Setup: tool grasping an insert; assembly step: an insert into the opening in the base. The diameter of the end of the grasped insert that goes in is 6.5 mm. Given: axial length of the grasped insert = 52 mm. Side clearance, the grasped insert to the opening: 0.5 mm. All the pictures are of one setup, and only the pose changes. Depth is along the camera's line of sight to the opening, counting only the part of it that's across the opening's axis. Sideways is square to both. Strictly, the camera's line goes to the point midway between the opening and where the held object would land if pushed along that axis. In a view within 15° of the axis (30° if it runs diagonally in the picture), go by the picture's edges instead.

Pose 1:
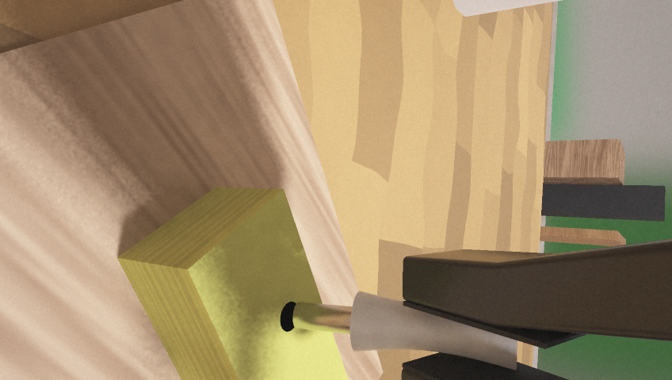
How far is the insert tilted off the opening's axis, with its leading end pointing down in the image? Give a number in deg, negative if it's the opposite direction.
6

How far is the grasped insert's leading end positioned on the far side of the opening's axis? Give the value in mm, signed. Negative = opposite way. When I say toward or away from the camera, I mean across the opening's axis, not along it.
1.2

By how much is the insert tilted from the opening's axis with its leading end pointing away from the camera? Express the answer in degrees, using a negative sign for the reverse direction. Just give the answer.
-15

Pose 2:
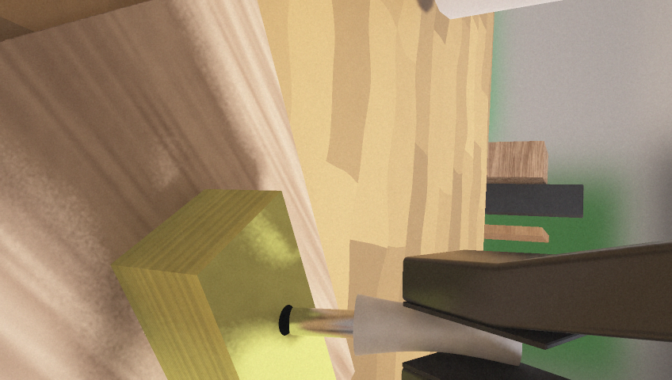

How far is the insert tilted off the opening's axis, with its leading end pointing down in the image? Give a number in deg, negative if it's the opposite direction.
6

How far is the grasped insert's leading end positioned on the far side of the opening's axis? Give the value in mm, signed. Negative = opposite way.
-1.8

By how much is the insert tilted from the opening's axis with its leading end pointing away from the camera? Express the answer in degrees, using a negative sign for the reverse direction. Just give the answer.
-16

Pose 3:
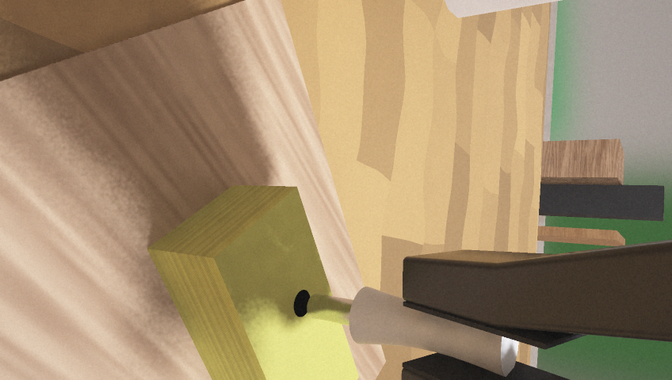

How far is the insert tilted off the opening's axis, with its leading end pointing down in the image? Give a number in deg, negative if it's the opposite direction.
0

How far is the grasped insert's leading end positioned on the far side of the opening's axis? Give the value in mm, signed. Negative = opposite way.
0.0

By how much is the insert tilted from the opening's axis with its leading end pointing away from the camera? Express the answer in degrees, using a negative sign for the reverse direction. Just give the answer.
0

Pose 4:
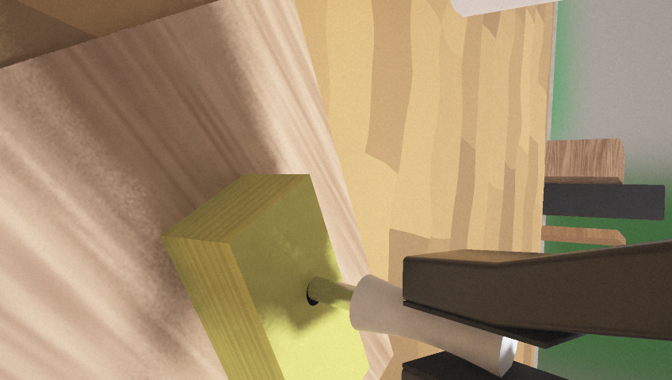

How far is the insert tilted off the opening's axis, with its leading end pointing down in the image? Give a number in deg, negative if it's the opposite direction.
-6

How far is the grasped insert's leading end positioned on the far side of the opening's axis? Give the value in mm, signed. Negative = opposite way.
-1.6

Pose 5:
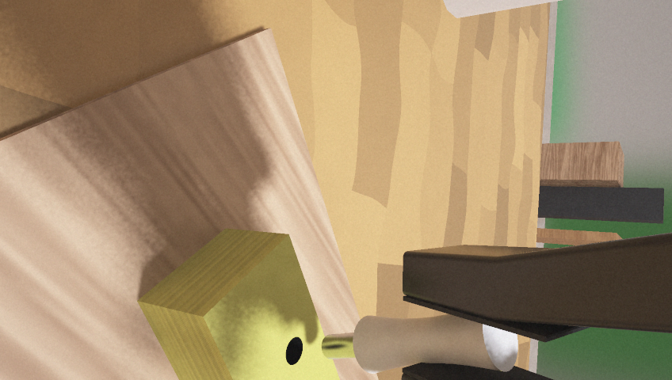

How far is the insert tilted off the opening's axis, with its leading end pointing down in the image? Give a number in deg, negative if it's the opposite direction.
11

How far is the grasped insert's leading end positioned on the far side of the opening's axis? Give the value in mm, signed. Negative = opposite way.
6.9

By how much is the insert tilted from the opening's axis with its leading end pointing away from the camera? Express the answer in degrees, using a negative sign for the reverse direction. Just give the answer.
15

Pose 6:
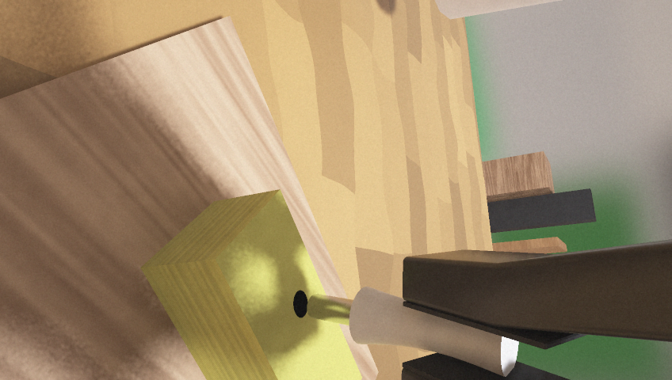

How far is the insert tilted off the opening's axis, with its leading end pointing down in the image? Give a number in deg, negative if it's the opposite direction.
-11

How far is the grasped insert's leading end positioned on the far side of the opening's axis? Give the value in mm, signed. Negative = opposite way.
-1.1

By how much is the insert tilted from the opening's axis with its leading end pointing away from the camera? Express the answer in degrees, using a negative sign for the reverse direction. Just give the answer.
5

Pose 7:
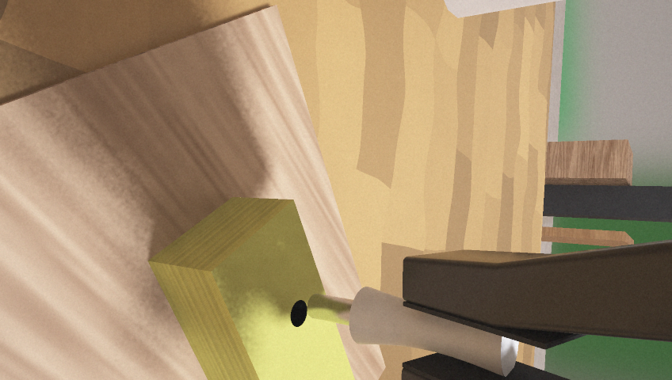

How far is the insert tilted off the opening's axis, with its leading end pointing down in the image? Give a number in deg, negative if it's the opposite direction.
0

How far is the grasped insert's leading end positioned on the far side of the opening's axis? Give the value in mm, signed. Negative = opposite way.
-3.0

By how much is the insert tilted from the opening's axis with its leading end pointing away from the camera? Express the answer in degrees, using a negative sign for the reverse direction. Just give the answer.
-1

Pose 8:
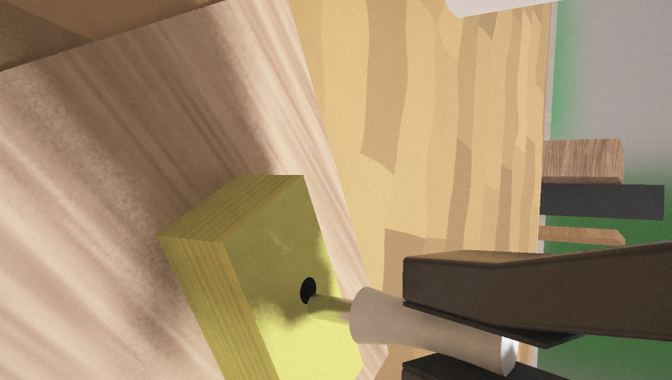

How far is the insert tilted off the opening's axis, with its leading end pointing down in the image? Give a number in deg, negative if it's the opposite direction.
0

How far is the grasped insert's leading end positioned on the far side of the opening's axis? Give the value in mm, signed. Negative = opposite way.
-1.4

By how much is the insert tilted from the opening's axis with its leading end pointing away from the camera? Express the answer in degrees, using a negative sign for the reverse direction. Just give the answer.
0
